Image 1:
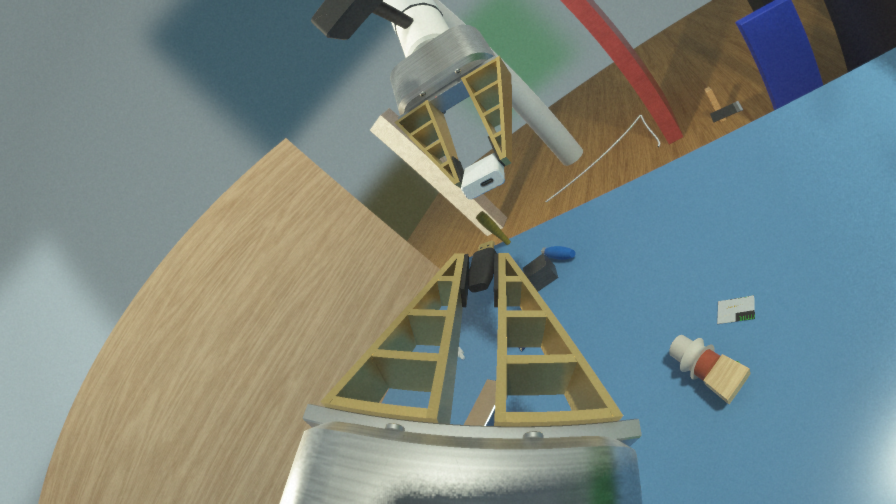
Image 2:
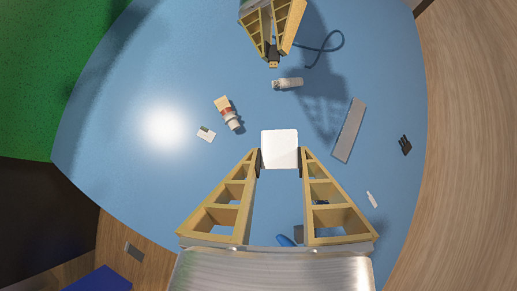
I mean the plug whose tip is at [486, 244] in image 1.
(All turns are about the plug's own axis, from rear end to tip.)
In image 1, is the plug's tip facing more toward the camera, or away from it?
Away
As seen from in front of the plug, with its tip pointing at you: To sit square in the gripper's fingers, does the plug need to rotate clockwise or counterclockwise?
Counterclockwise
